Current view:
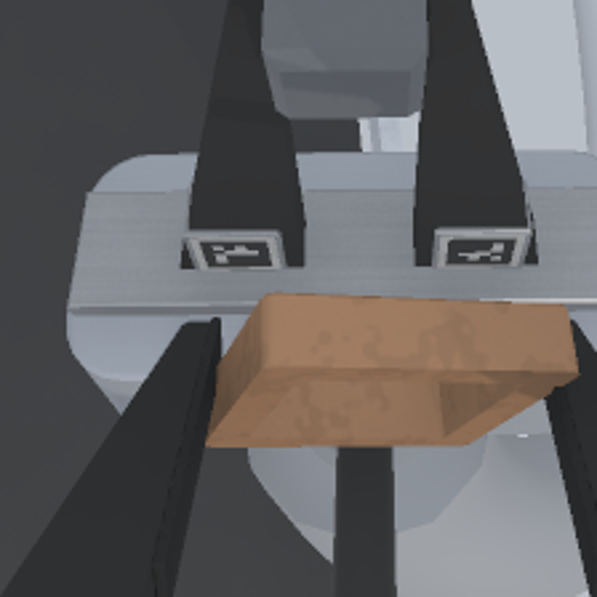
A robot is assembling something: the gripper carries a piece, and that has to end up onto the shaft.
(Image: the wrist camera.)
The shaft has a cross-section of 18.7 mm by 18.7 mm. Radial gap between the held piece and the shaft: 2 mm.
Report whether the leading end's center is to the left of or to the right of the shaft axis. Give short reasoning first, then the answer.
Leading end at [375, 346], shaft at [346, 95]
Gap along the axis ≈ 28.2 mm
Pushed straight on, it lands at [373, 97]
Its miss has a component of 26.9 px right
Scale that way ≈ 8.39 px/mm
Offset = 26.9 / 8.39 = 3.2 mm
Answer: Right

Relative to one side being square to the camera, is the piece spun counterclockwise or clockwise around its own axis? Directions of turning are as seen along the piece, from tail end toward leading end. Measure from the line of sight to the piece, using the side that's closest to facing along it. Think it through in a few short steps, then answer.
Across its leading end, its midline runs from [230, 342] to [510, 350]
Square to the camera, that would run from [228, 357] to [521, 336]
So it's rolled about 19° clockwise
Answer: Clockwise

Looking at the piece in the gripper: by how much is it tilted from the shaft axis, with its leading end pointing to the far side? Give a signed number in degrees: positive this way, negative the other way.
7

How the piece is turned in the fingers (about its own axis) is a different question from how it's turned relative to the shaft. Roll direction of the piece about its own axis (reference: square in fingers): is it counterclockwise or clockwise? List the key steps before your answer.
Across its leading end, its midline runs from [230, 342] to [510, 350]
Square in the fingers, that would run from [228, 356] to [521, 336]
So it's rolled about 18° clockwise
Answer: Clockwise

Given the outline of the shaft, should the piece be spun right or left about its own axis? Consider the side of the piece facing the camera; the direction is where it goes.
Left

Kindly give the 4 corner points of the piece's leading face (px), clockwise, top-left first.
[263, 290], [572, 303], [459, 388], [203, 384]

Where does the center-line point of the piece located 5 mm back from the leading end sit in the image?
[378, 396]

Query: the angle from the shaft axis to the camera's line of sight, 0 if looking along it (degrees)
68°

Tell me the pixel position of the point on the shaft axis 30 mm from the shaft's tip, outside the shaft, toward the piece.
[345, 363]

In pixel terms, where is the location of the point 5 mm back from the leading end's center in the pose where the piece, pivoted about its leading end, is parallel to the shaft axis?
[376, 397]

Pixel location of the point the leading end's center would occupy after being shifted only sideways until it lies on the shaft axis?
[345, 345]

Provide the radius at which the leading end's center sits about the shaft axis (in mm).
3.3 mm
